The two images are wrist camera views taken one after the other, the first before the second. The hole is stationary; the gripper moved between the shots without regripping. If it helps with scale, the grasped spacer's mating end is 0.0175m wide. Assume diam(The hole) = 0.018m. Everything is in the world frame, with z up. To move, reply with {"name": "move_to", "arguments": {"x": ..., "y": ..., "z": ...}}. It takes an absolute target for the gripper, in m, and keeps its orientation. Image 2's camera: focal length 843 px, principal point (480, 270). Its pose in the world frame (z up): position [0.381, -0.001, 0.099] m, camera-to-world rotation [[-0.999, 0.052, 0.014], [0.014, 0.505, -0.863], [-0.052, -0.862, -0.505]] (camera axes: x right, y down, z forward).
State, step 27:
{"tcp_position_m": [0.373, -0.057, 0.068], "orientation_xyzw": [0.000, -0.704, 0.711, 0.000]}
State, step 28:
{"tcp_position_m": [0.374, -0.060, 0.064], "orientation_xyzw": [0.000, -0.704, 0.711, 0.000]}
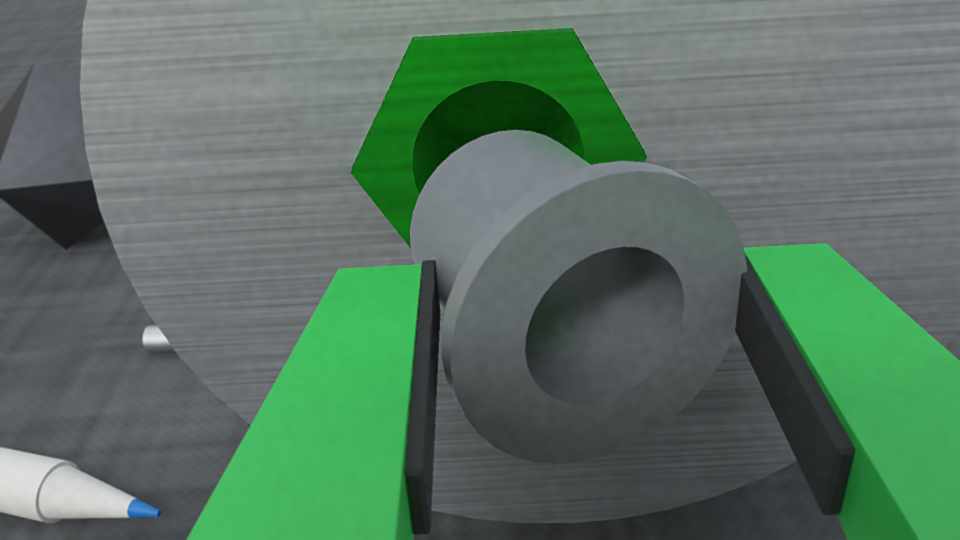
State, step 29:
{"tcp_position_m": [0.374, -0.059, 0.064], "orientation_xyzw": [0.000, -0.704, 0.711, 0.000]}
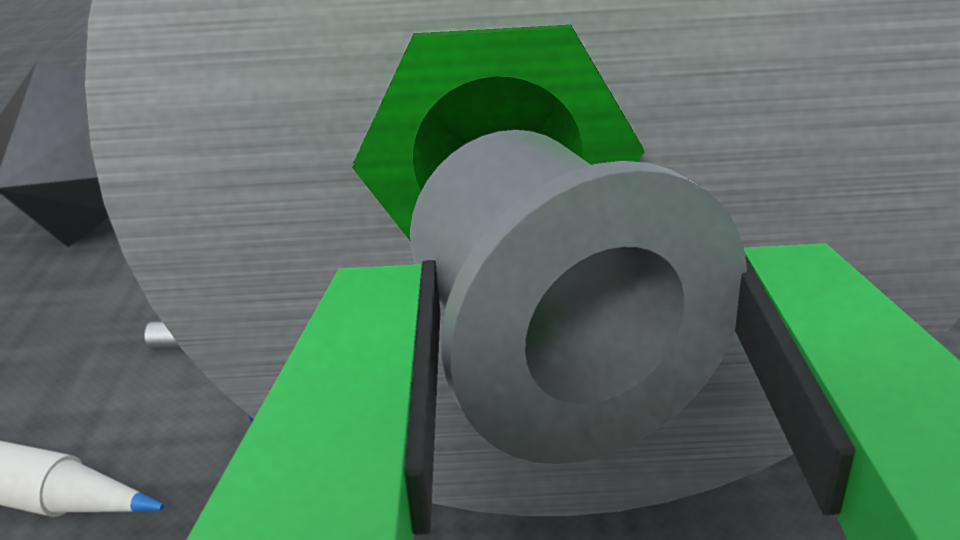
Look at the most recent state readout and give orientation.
[0.000, -0.704, 0.711, 0.000]
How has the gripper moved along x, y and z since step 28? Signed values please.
[0.000, 0.001, 0.000]
